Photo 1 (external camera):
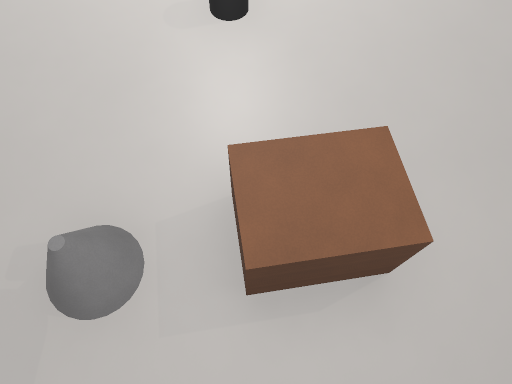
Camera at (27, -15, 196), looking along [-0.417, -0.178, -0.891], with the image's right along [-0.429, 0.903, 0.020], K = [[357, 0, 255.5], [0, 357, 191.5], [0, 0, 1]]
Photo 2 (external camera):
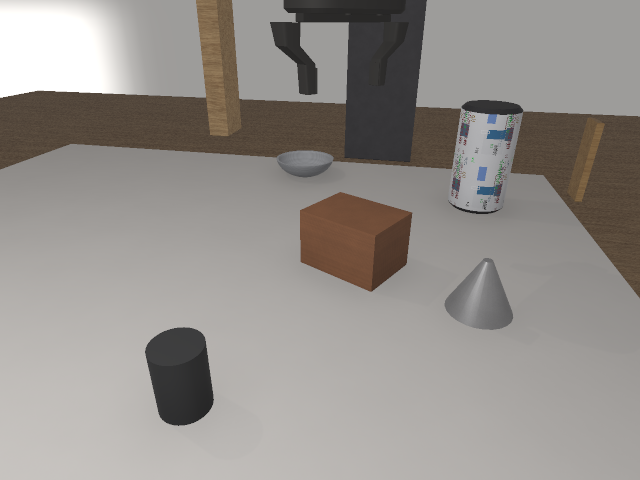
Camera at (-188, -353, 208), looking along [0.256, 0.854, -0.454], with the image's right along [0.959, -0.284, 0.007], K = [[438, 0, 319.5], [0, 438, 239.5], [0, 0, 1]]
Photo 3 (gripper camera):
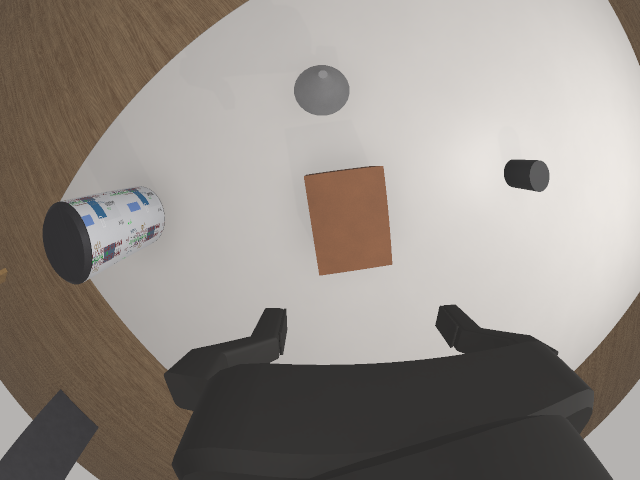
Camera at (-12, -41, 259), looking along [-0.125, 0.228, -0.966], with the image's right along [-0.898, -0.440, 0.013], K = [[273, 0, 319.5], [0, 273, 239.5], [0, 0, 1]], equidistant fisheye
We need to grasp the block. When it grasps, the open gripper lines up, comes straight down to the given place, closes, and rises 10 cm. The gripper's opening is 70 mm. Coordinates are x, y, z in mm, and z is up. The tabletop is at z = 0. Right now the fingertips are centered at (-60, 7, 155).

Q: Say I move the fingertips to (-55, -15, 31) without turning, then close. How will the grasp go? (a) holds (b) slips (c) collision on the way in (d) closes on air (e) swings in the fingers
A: a

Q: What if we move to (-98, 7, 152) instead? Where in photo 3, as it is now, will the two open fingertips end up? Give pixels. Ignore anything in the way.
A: (361, 344) and (483, 333)

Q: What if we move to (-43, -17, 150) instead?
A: (274, 254) and (433, 255)
